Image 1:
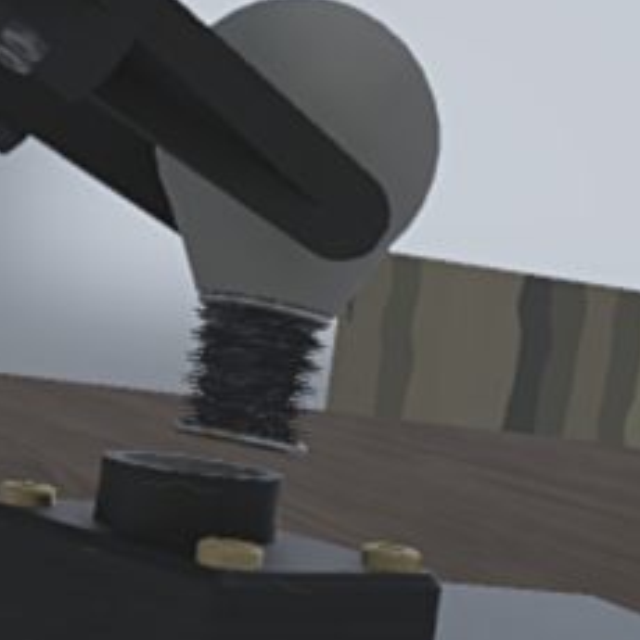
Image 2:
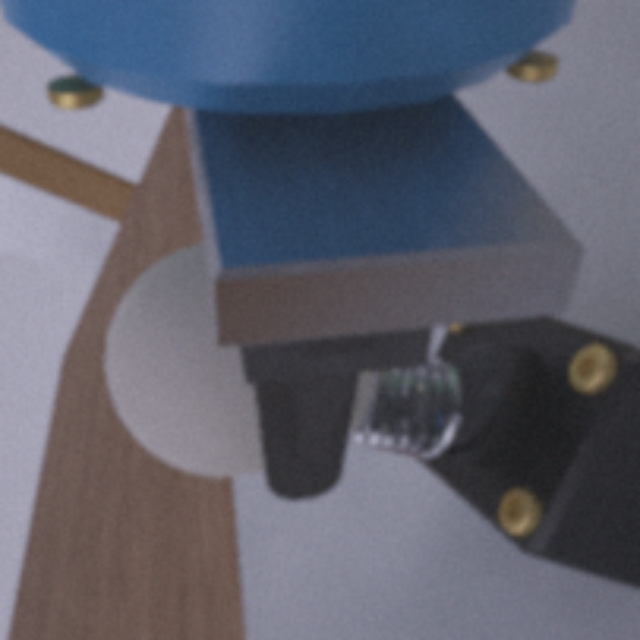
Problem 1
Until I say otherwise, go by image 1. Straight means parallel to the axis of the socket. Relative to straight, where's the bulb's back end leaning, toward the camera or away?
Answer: It's leaning away from the camera.
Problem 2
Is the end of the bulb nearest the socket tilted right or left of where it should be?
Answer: left
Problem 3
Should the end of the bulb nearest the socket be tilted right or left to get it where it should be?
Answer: right
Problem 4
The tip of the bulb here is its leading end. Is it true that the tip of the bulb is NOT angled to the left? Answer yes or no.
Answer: no
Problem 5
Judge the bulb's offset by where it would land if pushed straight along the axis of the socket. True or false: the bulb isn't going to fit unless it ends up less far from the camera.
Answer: True
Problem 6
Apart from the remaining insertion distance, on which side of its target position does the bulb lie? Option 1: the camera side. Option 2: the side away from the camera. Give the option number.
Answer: 2
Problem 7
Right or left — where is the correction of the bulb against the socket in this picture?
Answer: Left
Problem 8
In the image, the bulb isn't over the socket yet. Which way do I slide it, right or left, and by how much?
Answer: Left, 4.9 mm
